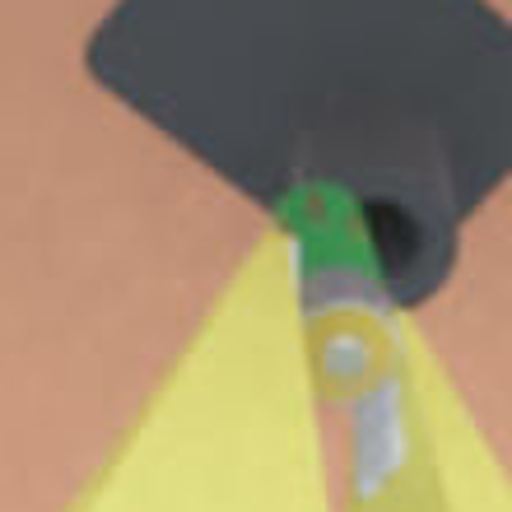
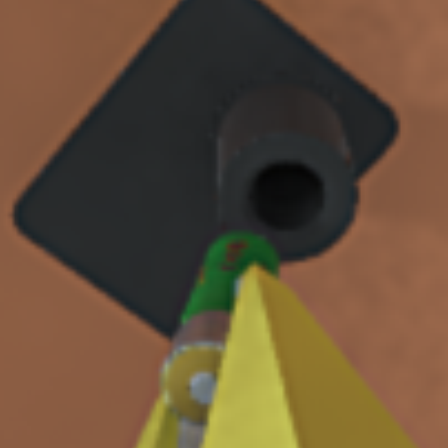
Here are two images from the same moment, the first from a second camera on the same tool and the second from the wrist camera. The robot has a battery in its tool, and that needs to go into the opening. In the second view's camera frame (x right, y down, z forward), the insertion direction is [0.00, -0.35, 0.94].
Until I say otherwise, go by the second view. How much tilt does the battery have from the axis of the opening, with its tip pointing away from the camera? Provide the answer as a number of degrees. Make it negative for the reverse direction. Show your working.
If it were straight, the battery would be seen about 26° from end-on
It's seen about 22° from end-on
Its rear end leans 26 - 22 = 4° nearer to the camera, so its tip points further from the camera
Answer: 4

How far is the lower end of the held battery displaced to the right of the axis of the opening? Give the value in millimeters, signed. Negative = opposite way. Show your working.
Tip at [243, 266], opening at [287, 199]
Gap along the axis ≈ 10.2 mm
Pushed straight in, it lands at [242, 244]
Its miss has a component of 48.1 px to the left
Scale that way ≈ 5.02 px/mm
Offset = 48.1 / 5.02 = 9.6 mm
Answer: -9.6

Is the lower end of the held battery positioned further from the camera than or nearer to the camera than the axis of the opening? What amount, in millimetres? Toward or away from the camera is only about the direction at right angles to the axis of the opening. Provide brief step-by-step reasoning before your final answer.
The second view: tip at [243, 266], opening at [287, 199]
The first view: tip at [316, 224], opening at [375, 246]
Let g be the gap along the axis, d the offset away from the second view's camera, and s the offset to the right in the second view
s ≈ -9.6 mm
In the second view it looks 11.7 mm out along the axis: 0.38 g + 0.92 d + 0.05 s = 11.7
In the first view it looks -4.0 mm out along the axis: 0.45 g - 0.01 d + 0.89 s = -4.0
Solving: g = 10.3 mm, d = 9.0 mm
Answer: Further, 9.0 mm

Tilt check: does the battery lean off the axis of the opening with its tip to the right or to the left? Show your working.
Tip at [243, 266]
50 mm back along its center line: [206, 386]
If it were straight, that would be at [246, 409]
The difference has a component of 37.7 px to the left
At about 6.6 px/mm, that's 37.7 / 6.6 = 5.7 mm
Its rear end leans asin(5.7 / 50) = 7° that way, so its tip points to the right
Answer: Right
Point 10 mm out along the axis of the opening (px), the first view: [377, 274]
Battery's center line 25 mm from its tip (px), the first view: [329, 282]
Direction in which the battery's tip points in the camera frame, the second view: [0.12, -0.28, 0.95]
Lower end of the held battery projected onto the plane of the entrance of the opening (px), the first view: [317, 197]
